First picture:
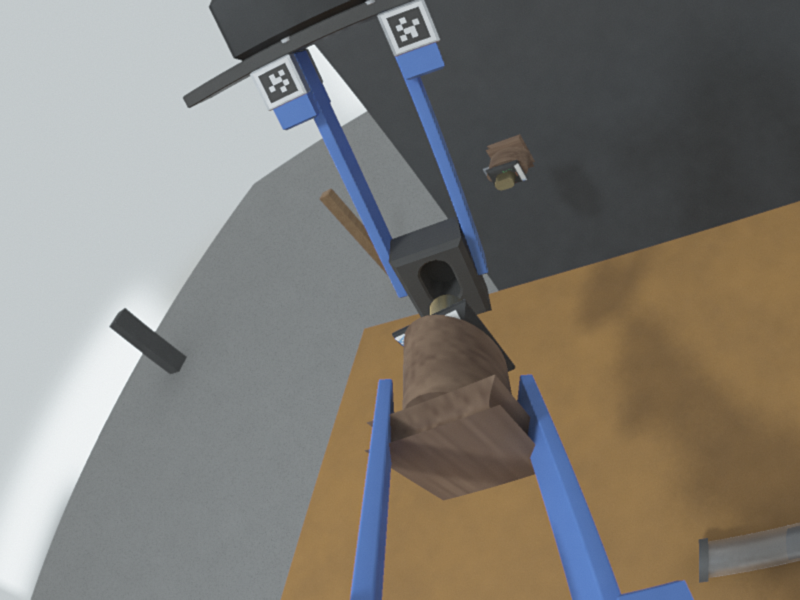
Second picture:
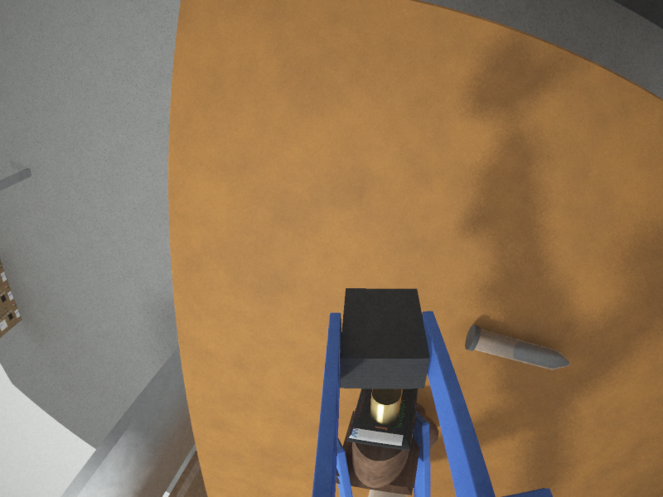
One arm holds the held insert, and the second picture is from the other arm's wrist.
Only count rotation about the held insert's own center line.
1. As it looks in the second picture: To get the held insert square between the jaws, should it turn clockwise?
No
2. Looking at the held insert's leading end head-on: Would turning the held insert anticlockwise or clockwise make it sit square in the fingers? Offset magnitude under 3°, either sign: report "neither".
Anticlockwise
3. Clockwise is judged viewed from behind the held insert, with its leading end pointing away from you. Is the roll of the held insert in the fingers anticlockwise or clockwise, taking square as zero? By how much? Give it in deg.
31.7° anticlockwise
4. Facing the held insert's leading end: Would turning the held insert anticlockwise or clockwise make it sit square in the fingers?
Anticlockwise
